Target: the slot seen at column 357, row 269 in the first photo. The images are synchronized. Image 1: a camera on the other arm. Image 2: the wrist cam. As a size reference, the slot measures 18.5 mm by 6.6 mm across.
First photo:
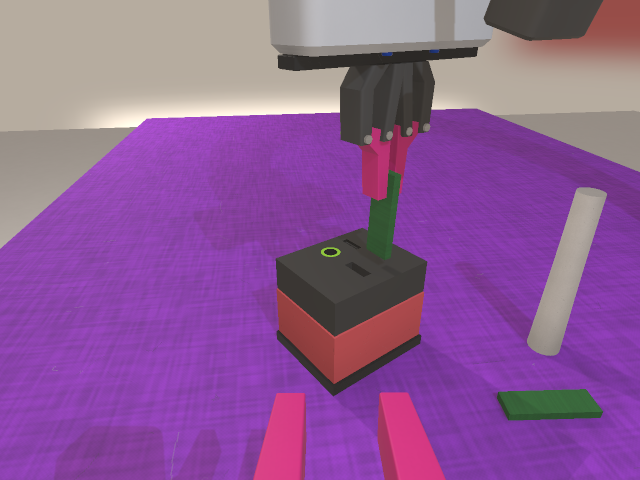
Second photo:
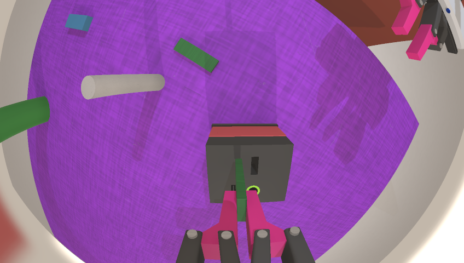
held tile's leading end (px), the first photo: [378, 253]
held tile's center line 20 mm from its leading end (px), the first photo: [381, 226]
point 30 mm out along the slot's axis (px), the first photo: [359, 227]
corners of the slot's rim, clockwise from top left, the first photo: [344, 264], [352, 261], [371, 273], [363, 277]
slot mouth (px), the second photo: [254, 166]
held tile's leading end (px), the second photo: [238, 167]
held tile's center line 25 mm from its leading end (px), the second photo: [239, 182]
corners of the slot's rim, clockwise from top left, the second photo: [251, 156], [258, 156], [257, 174], [250, 174]
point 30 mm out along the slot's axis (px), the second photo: [259, 184]
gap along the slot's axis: 7.7 mm
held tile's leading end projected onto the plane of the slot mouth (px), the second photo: [238, 163]
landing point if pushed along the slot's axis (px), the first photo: [377, 263]

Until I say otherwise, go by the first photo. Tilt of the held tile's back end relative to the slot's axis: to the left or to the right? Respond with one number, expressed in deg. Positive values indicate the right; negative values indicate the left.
2

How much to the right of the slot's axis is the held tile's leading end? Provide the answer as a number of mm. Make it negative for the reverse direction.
12.5

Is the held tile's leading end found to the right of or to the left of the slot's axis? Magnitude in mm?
12.5 mm right

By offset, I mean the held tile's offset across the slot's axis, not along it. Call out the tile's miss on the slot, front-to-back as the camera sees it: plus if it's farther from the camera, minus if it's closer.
+8.7 mm

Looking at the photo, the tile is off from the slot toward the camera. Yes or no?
No
